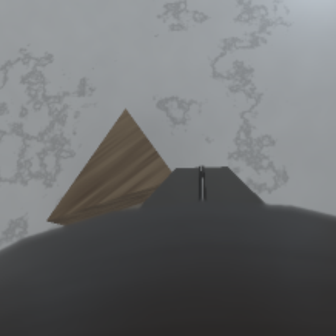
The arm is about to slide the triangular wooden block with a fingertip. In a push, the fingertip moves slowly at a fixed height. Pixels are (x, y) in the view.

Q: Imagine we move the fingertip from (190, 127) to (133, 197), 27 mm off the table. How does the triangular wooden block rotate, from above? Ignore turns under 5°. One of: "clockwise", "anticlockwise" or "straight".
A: clockwise
